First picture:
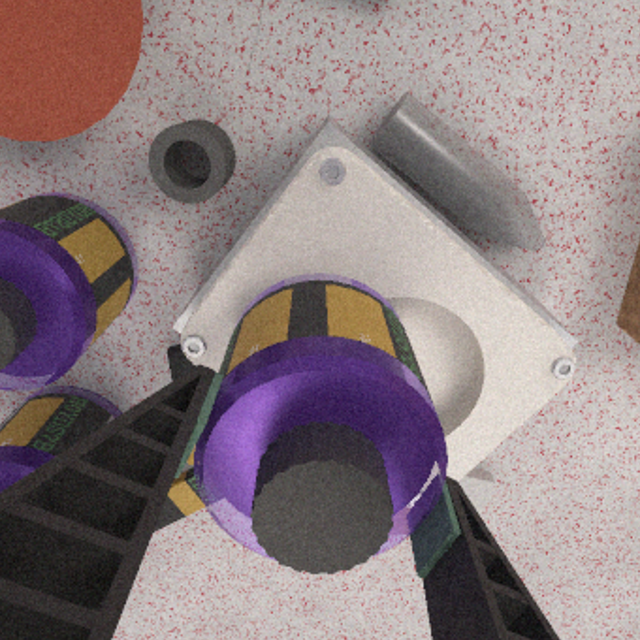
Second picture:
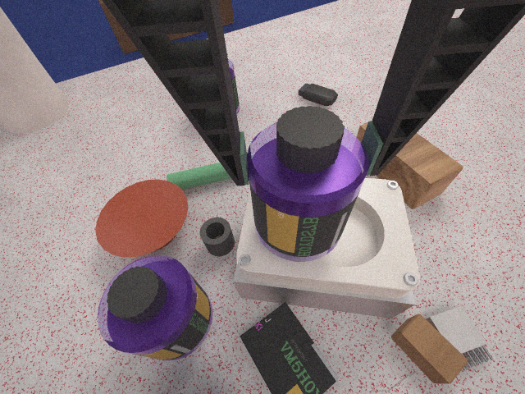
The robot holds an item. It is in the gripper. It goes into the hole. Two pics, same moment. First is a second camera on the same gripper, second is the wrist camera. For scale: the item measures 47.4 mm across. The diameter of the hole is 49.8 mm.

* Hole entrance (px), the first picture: [398, 379]
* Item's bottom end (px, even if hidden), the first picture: [319, 357]
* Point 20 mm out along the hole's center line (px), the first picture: [406, 414]
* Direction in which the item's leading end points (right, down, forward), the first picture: [-0.04, -0.41, 0.91]
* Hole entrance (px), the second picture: [339, 225]
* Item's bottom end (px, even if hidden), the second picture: [297, 222]
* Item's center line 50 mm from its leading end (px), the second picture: [305, 157]
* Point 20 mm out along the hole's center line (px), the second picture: [346, 206]
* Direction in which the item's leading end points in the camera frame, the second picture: [0.04, 0.60, 0.80]
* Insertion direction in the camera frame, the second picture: [0.06, 0.59, 0.81]
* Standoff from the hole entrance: 0.008 m
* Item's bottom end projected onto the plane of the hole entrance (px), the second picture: [296, 229]
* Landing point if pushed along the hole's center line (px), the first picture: [320, 344]
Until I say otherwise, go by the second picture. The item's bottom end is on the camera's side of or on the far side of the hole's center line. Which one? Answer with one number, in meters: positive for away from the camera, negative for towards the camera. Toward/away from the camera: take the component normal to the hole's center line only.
-0.010
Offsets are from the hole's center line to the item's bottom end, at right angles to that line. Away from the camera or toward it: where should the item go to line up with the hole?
Away from it
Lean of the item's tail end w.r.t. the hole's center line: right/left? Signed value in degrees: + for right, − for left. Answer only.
0
